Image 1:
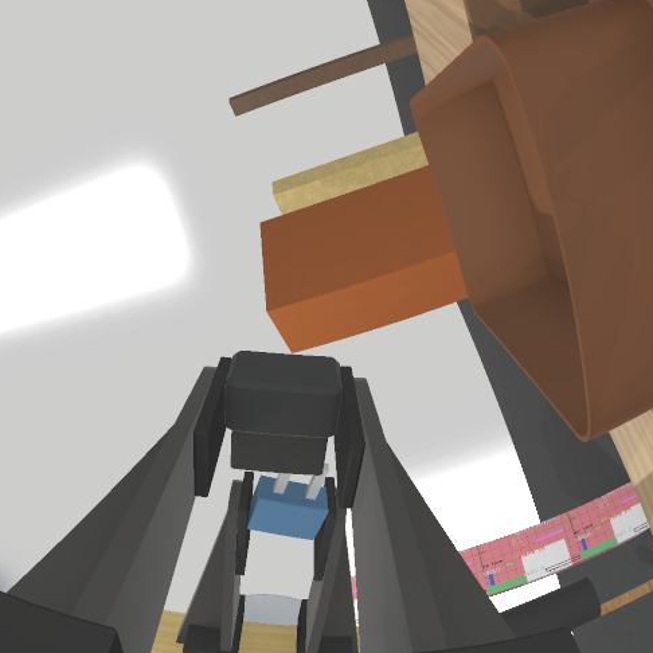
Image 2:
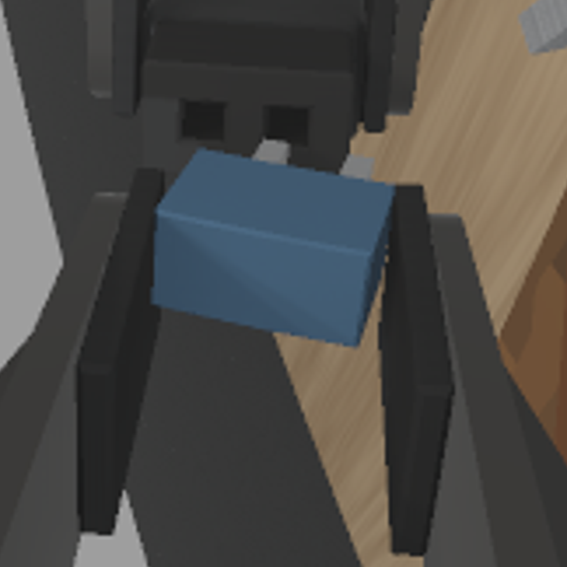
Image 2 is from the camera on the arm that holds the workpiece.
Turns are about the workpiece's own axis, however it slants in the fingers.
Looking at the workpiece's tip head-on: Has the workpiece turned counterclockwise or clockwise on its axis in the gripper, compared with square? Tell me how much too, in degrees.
2° counterclockwise
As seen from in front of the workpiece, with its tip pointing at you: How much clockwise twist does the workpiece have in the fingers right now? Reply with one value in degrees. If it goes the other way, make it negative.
-2
